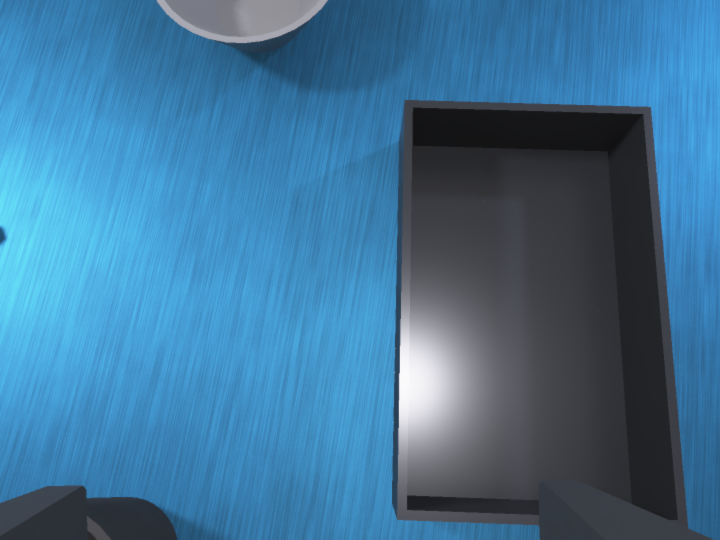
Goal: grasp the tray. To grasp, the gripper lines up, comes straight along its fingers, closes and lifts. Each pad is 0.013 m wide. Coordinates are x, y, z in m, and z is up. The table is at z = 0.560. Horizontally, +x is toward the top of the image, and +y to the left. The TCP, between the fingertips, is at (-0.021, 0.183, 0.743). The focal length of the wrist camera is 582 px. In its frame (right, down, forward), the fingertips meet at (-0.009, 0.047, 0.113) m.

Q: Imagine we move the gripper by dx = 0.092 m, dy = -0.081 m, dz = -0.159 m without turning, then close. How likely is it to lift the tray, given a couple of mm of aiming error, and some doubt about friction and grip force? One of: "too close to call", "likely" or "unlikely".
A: unlikely

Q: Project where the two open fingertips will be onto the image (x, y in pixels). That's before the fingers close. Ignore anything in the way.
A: (417, 259) and (594, 257)

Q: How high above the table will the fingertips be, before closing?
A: 0.024 m

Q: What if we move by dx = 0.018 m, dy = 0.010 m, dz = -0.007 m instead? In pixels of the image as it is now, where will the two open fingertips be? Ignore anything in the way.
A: (64, 420) and (478, 416)

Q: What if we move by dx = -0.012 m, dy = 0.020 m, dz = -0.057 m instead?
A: (105, 522) and (414, 519)

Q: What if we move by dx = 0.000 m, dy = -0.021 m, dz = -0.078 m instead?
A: (262, 472) and (534, 469)

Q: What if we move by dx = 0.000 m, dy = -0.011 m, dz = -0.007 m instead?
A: (153, 509) and (580, 504)
